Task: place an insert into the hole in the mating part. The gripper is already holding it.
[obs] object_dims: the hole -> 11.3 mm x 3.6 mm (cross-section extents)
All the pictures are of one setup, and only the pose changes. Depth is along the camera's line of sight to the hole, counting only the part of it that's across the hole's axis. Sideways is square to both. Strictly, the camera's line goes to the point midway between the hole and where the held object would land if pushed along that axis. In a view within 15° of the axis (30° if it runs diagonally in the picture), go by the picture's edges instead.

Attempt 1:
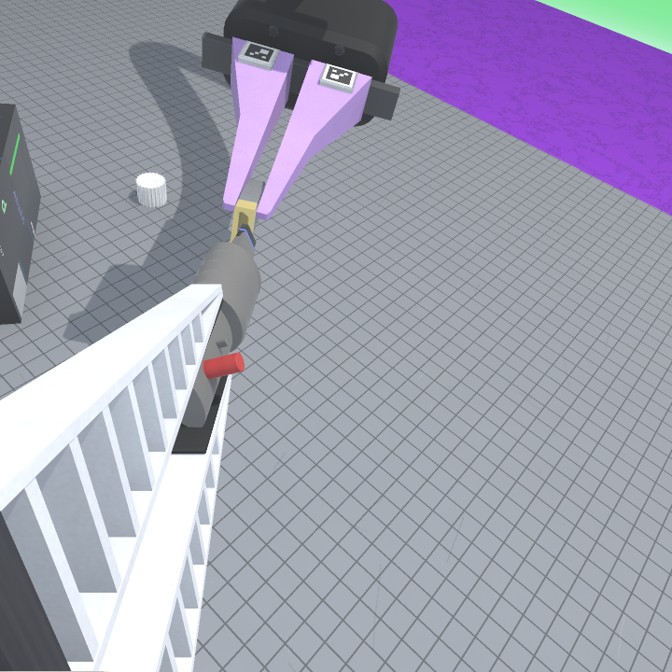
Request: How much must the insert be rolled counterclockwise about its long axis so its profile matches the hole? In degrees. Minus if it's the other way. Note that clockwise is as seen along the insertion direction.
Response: -30
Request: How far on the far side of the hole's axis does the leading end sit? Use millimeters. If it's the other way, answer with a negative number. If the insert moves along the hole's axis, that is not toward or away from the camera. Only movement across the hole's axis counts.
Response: -2.8
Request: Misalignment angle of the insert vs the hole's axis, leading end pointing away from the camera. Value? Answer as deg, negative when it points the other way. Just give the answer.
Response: -4
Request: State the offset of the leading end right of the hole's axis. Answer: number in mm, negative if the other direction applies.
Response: 3.7
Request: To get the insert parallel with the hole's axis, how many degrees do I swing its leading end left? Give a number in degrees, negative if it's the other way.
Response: 1
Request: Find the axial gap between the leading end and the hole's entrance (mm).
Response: 10.9

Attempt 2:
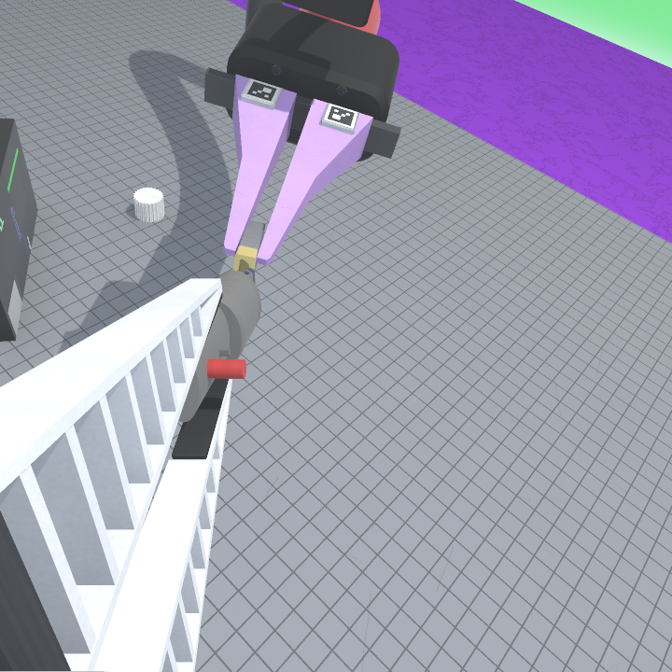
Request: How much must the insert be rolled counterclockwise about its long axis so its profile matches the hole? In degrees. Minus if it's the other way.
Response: -14
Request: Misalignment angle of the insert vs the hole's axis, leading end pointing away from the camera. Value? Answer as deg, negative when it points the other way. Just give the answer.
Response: 9
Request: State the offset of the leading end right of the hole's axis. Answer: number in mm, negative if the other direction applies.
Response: 4.3
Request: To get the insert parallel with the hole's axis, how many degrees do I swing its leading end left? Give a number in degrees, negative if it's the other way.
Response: 6
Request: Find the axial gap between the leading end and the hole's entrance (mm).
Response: 4.2

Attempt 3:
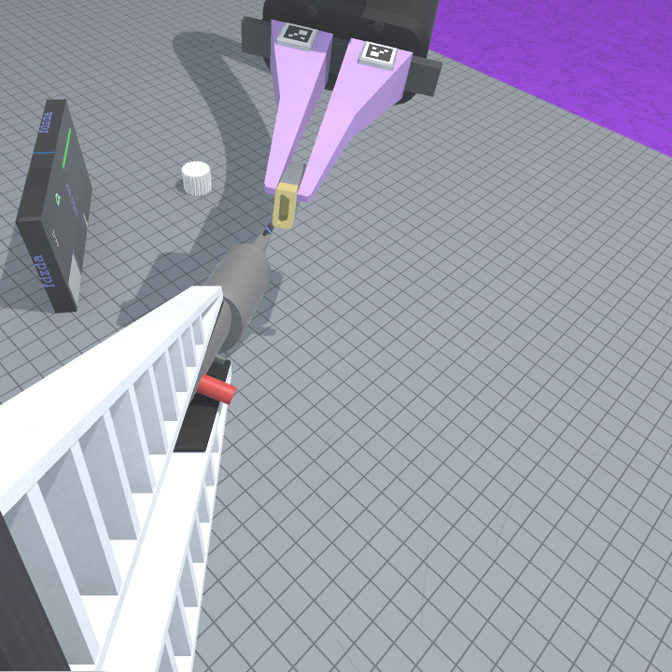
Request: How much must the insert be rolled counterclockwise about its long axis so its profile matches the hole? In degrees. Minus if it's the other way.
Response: 14
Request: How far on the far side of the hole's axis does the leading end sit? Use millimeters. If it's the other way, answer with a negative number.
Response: 4.7
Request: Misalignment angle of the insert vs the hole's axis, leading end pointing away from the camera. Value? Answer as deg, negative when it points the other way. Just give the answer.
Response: -4
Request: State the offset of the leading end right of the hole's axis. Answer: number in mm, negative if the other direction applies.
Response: -1.8
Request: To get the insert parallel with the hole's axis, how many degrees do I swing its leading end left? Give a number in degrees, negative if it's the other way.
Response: 4
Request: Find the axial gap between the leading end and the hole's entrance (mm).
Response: 16.3

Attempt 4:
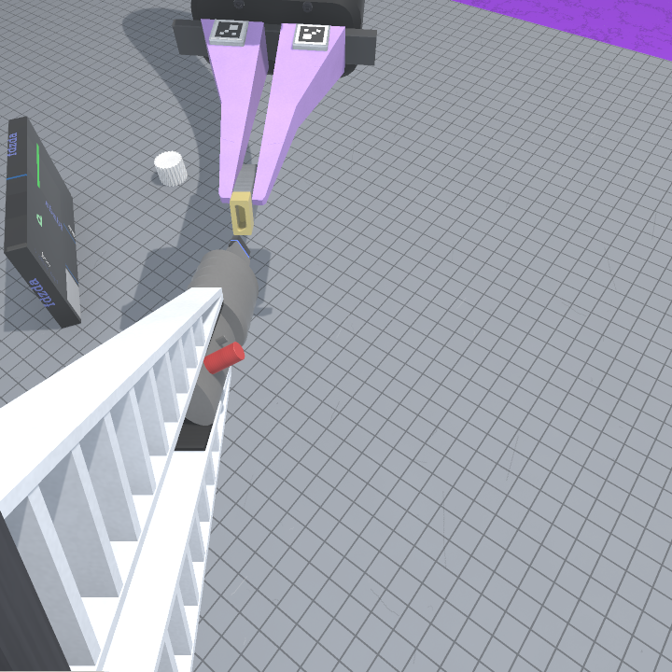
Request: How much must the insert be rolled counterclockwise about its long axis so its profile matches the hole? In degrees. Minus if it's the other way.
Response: -29
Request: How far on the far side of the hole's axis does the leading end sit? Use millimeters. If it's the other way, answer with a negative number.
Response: -1.9
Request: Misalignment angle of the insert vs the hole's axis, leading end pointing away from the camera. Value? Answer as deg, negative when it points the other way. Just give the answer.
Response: 7
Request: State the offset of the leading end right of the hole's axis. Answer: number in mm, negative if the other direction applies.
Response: 3.3
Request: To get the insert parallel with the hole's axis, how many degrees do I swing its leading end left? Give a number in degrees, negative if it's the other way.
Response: 3
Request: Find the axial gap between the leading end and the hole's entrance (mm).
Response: 23.6

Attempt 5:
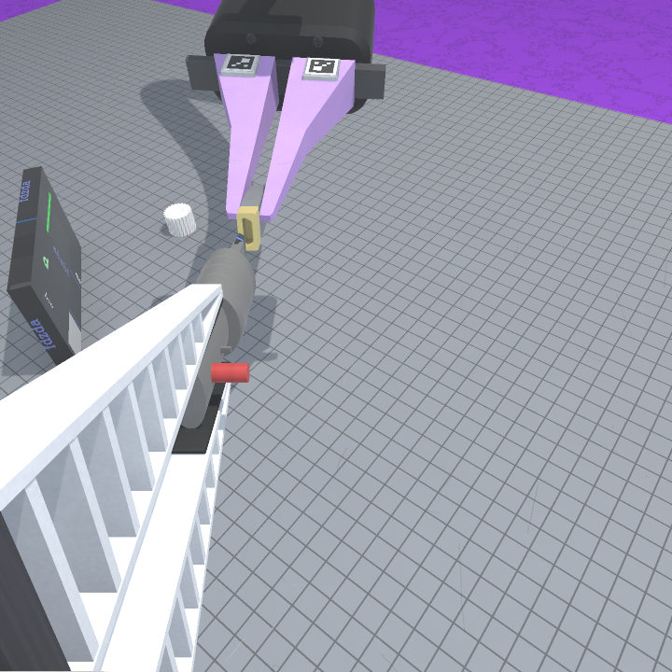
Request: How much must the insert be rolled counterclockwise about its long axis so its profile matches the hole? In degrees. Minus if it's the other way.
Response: 0
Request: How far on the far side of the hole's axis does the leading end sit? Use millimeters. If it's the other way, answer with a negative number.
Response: 0.0
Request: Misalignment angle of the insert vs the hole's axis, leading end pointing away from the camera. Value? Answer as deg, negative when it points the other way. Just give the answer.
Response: 0
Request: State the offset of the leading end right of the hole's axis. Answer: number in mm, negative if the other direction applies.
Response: 0.0
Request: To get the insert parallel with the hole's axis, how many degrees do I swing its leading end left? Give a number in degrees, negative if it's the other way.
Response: 0
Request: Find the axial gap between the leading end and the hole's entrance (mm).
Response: 13.4

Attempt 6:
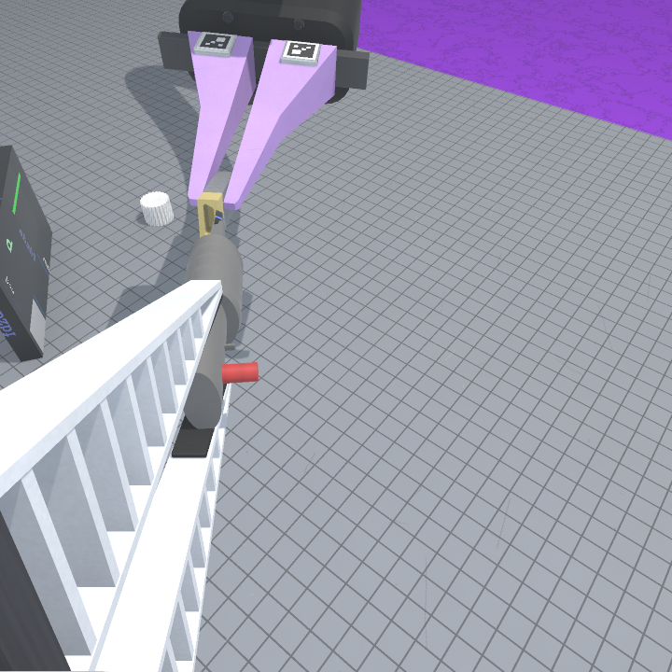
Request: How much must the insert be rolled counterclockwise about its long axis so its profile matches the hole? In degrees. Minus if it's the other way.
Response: -3
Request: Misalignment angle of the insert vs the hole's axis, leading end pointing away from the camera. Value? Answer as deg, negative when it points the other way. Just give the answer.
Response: -3
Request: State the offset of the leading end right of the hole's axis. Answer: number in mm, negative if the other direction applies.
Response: 4.0
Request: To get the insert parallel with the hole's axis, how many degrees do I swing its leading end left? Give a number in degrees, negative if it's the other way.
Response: -9
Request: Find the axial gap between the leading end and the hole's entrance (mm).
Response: 1.6

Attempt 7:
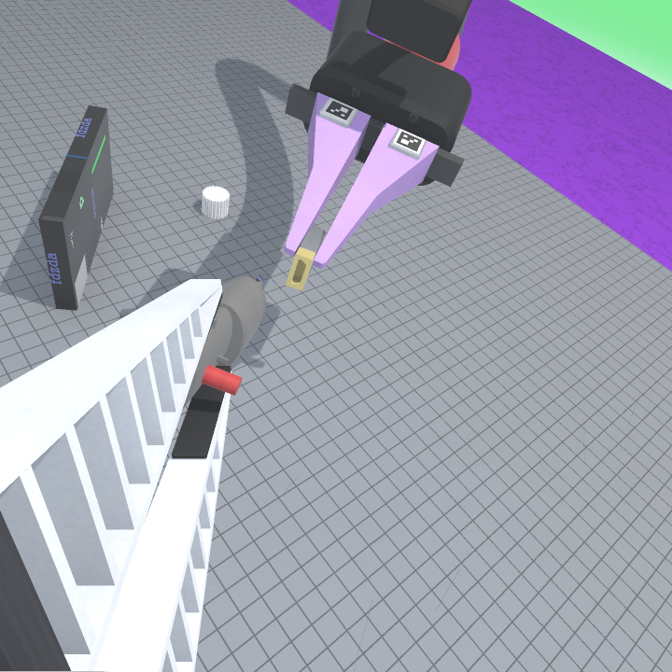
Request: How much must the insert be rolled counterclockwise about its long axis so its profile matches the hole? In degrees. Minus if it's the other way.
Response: 1
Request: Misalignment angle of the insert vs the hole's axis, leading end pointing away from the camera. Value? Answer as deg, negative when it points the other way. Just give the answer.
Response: 10
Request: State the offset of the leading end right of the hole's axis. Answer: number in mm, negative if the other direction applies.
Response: -11.4
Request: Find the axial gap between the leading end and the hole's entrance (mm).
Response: 24.1

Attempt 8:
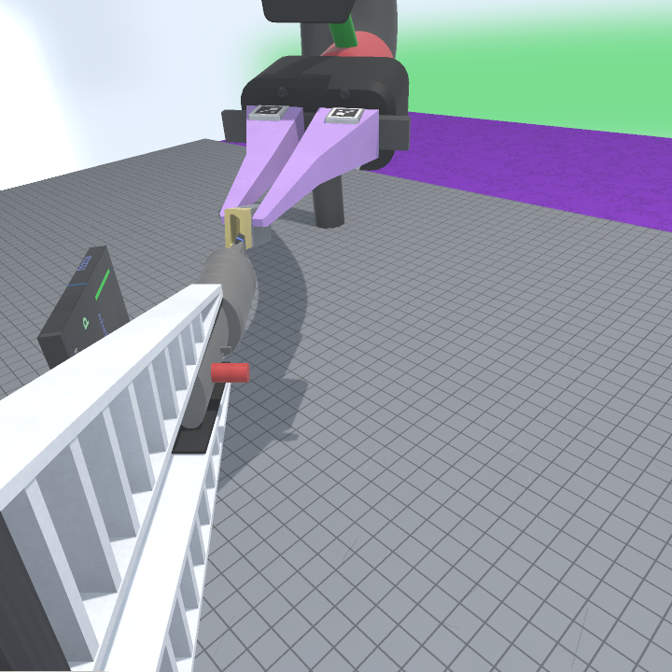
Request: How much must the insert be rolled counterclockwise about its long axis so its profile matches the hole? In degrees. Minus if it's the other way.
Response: 0
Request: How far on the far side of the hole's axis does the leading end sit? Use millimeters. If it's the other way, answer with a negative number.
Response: -1.6
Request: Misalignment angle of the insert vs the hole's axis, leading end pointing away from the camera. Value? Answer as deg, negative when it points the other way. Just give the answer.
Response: 3
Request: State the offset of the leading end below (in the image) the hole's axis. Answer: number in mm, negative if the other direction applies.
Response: 6.2
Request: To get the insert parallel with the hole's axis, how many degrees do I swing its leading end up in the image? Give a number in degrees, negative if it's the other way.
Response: -17
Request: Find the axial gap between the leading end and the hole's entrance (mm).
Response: 1.5
